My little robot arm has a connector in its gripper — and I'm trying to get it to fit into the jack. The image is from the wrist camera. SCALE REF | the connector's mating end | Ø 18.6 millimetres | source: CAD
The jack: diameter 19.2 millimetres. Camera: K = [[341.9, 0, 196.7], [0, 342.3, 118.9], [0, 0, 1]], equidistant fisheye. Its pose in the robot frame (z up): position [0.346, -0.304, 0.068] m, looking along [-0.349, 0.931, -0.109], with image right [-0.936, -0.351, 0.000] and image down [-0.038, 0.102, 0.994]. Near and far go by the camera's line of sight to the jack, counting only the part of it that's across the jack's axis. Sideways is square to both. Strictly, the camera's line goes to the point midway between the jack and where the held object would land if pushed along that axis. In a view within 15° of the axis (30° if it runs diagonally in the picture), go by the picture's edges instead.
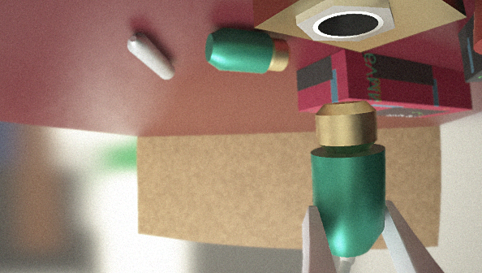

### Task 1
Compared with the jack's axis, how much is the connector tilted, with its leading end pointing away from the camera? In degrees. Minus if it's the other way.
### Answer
-11

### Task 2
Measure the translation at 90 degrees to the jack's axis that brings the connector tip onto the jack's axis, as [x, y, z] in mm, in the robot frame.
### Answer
[-1.9, -2.6, 0.0]

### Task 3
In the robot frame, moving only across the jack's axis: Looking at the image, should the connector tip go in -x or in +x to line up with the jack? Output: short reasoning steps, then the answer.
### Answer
Move right ≈ 3.2 mm, along [-0.69, -0.73, 0.00]
Move away from the camera ≈ -0.4 mm, along [-0.73, 0.69, 0.00]
x: 3.2 × -0.69 + -0.4 × -0.73 = -1.9 mm
Answer: -x

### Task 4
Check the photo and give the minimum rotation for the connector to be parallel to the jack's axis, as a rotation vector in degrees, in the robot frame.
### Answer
[7, 9, 0]

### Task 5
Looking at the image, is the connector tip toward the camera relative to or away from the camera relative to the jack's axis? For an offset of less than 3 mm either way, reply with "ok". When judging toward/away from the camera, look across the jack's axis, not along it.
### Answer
ok

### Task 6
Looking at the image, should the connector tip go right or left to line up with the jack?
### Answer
right

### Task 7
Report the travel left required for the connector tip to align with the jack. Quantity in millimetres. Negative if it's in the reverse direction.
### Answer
-3.2

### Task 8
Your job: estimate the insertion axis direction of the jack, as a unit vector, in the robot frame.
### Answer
[0.00, 0.00, -1.00]

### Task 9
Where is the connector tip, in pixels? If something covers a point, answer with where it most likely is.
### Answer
(344, 102)

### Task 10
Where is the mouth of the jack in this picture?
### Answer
(348, 25)

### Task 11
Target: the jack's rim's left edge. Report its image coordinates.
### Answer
(318, 28)

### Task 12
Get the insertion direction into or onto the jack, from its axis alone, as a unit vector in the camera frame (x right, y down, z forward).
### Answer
[0.00, -0.99, 0.11]

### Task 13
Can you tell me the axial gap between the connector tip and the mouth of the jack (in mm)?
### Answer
23.5 mm

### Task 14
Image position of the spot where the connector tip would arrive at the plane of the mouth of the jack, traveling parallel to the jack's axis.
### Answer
(338, 27)

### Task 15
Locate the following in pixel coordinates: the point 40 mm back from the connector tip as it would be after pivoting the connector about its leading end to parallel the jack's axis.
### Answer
(345, 238)

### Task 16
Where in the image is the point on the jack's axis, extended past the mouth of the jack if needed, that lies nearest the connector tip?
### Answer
(355, 101)
